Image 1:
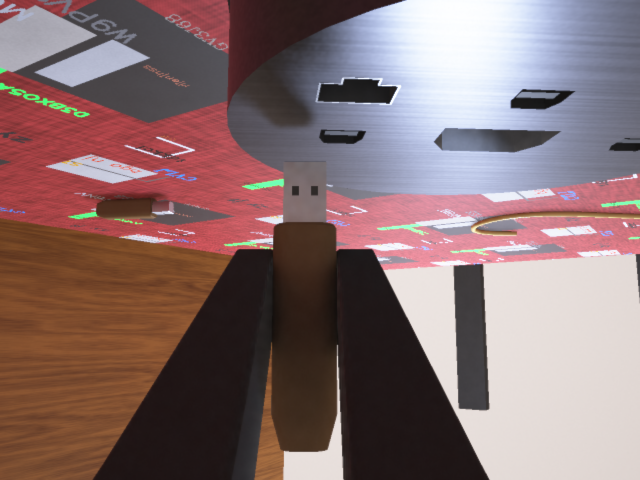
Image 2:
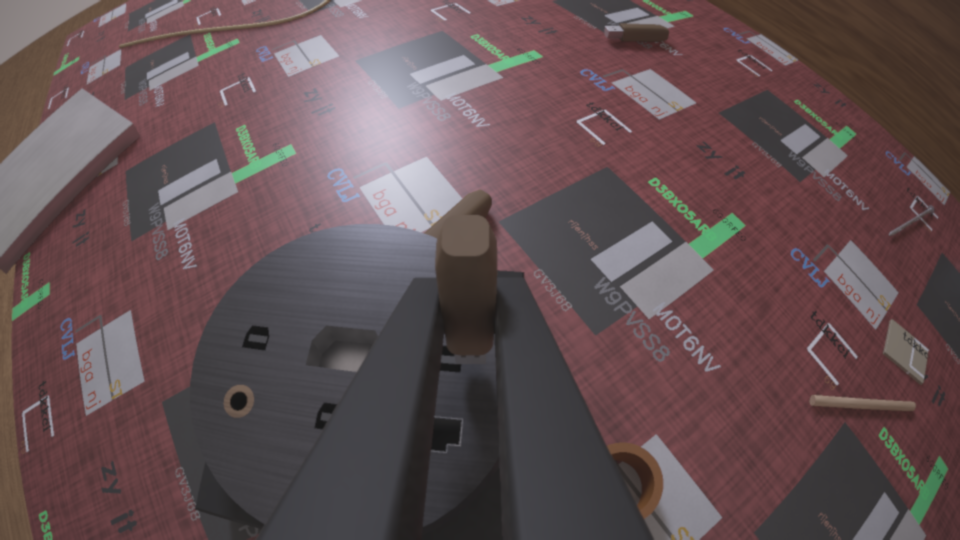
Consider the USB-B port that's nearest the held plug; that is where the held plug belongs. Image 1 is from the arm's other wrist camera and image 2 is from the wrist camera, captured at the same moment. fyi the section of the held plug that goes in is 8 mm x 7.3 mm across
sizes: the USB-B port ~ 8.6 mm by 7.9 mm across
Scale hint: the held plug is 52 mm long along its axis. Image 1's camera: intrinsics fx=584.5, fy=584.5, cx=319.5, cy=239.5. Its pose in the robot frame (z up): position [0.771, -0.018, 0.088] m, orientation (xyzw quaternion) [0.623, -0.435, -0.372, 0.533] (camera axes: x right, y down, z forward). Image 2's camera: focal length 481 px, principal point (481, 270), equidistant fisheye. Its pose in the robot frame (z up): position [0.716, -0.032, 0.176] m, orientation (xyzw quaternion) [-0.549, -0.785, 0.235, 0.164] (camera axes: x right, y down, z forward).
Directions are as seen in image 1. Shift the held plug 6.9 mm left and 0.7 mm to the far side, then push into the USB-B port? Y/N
No. That move goes the wrong way. Roll the held plug 5° clockwise, as seen from its rear end. Move the held plug 6.9 mm right and 0.7 mm to the far side. Then guide it straight in.

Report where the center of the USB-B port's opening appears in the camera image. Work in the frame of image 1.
(341, 137)

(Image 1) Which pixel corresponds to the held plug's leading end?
(305, 166)

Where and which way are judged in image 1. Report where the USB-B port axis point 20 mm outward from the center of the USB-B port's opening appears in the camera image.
(341, 238)

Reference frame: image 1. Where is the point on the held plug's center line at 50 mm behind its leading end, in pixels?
(304, 436)

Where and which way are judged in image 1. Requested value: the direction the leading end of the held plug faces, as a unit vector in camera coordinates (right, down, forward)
[0.00, -0.99, 0.15]

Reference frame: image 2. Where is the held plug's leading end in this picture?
(470, 352)

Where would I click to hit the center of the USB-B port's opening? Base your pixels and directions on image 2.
(446, 358)

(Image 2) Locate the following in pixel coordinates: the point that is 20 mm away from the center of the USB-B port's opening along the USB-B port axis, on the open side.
(441, 326)

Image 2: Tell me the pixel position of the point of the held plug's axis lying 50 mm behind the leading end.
(465, 240)

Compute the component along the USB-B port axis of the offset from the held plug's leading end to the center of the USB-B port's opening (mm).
6.1 mm

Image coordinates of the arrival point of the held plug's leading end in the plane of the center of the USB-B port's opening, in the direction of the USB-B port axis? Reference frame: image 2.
(471, 360)

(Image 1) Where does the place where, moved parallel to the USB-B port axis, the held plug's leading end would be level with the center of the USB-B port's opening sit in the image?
(305, 136)

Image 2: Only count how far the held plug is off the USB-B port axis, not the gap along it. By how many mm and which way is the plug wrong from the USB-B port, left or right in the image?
6.8 mm right

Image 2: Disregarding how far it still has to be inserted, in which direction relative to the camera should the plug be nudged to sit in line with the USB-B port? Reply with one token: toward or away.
away
